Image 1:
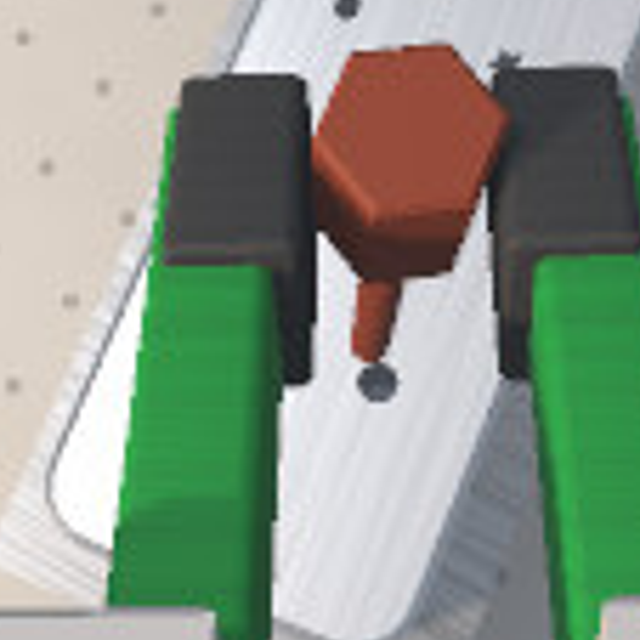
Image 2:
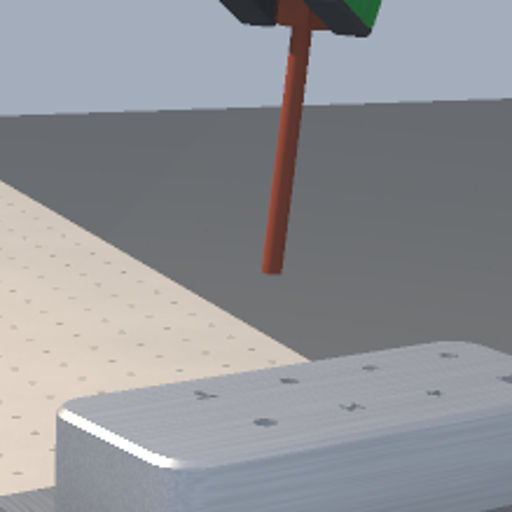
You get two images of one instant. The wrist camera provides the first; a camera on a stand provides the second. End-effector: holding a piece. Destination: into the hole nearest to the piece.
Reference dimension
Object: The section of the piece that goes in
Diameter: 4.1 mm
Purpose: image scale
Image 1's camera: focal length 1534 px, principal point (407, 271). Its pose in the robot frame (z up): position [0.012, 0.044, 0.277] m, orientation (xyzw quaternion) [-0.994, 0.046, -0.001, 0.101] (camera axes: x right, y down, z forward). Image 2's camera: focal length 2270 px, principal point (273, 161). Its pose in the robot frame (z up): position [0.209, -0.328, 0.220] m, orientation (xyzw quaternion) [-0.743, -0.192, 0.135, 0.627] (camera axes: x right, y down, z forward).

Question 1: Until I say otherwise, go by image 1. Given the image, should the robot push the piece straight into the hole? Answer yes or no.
No. Tilt the piece's back end 4.0° left and 2.5° down in the image, pivoting on its lower end. Then push it straight in.
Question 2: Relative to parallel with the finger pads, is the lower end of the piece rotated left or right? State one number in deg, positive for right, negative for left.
-4.1
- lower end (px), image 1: (369, 343)
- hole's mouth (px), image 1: (377, 382)
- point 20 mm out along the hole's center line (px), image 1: (373, 359)
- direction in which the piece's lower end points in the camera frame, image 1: [-0.06, 0.24, 0.97]
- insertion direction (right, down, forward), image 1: [0.01, 0.20, 0.98]
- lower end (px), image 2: (271, 272)
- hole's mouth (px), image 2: (265, 422)
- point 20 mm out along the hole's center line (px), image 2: (269, 327)
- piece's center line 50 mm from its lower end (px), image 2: (302, 26)
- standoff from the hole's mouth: 31.3 mm
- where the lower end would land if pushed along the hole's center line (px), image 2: (265, 422)
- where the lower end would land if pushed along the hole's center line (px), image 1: (377, 382)
